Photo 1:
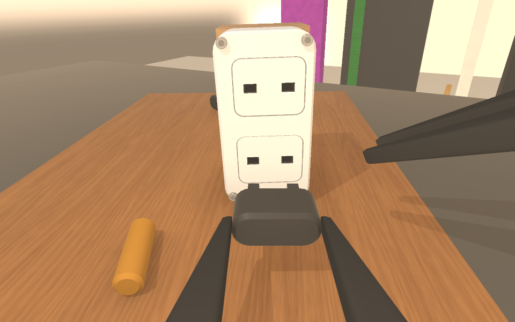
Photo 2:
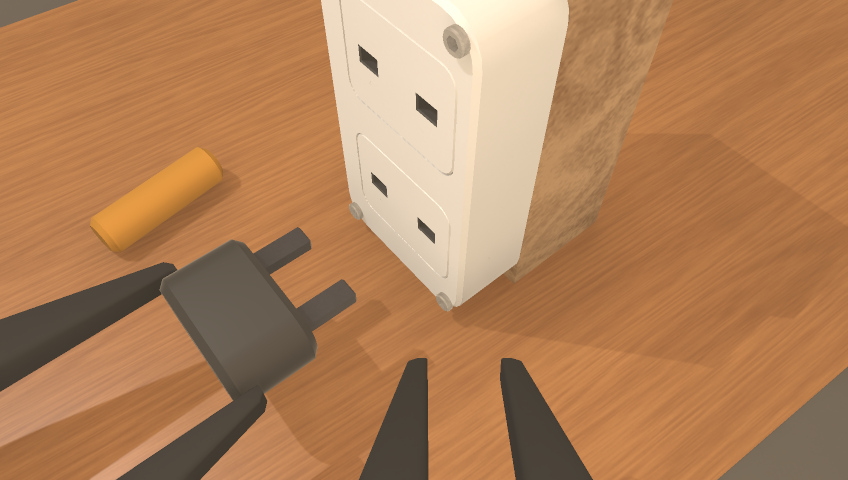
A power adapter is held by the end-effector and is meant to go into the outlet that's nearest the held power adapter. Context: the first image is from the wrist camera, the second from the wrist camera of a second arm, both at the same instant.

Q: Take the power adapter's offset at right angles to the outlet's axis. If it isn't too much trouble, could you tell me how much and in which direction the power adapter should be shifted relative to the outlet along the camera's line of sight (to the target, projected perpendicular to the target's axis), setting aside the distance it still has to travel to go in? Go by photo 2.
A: 2.4 mm toward the camera
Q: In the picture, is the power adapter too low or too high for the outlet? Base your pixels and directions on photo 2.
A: It's too low in the picture.
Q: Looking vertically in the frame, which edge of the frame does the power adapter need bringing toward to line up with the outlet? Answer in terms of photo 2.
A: The top edge
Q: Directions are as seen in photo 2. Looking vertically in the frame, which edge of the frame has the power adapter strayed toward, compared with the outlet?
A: The bottom edge
